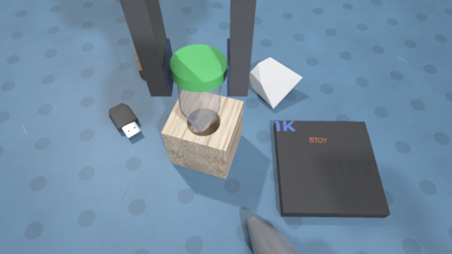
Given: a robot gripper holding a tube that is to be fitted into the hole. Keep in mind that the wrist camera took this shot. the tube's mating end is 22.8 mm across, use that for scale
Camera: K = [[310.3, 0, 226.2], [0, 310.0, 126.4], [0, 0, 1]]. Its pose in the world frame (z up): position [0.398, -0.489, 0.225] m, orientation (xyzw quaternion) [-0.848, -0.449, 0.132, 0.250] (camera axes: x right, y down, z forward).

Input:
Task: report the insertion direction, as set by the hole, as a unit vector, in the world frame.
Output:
[0.00, 0.00, -1.00]
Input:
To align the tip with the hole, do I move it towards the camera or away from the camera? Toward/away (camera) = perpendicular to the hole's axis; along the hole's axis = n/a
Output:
away
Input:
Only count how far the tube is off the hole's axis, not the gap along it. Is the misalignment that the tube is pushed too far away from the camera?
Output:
No
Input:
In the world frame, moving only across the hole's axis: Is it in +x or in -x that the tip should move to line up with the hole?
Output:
-x
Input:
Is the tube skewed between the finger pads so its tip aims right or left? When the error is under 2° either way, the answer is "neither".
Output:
left
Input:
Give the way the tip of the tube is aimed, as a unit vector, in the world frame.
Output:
[0.05, -0.09, -0.99]
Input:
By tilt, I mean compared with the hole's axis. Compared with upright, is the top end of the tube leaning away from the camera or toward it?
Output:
away
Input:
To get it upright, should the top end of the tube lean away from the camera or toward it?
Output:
toward
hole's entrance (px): (203, 121)
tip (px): (200, 127)
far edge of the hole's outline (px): (202, 108)
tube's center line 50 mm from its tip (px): (198, 64)
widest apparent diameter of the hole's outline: 34 px
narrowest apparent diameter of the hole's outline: 28 px
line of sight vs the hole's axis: 34°
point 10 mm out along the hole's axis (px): (202, 113)
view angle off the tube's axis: 38°
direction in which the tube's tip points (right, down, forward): [-0.05, 0.61, 0.79]
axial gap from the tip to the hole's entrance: 2.1 cm
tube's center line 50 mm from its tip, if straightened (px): (193, 70)
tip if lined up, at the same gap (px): (201, 103)
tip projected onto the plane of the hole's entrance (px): (202, 144)
